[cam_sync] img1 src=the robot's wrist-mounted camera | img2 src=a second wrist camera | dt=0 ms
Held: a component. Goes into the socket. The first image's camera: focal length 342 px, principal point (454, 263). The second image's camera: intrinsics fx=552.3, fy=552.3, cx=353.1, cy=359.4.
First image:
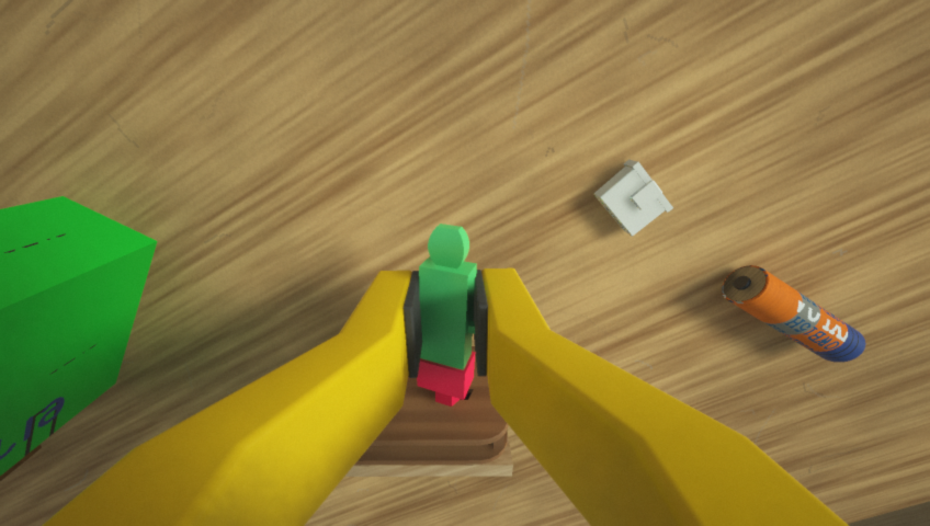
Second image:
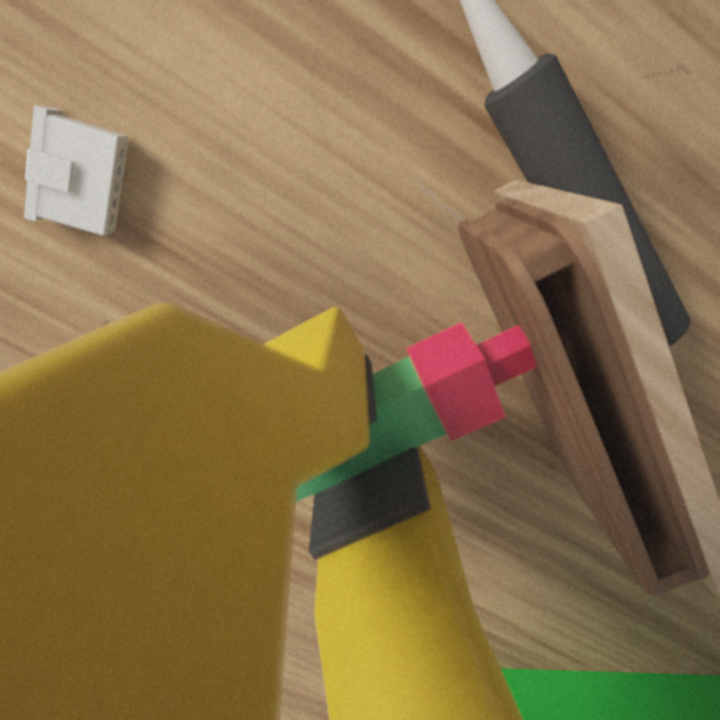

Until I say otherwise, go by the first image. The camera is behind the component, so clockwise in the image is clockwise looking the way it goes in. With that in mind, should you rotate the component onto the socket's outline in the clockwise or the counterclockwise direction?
Rotate it in the counterclockwise direction.
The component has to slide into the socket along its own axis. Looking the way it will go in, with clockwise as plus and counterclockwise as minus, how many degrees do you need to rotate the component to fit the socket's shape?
-20°
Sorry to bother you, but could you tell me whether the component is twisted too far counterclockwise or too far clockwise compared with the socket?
Clockwise
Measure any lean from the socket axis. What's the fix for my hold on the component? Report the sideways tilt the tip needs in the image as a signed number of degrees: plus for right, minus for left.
2°
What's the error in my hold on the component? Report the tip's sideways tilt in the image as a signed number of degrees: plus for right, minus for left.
-2°
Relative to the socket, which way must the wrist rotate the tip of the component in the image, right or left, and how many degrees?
Right, 2 degrees
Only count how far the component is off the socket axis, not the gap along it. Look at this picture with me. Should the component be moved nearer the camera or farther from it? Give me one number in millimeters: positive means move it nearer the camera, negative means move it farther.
-2.9 mm
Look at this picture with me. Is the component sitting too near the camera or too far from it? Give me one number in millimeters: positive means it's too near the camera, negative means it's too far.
+2.9 mm
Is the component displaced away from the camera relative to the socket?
No
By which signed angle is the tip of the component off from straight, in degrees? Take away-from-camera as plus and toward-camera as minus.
+2°
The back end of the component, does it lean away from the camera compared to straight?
No
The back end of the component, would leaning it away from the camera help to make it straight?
Yes
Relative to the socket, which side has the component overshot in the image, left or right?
Left
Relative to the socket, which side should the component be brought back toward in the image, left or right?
Right
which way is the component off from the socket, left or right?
left
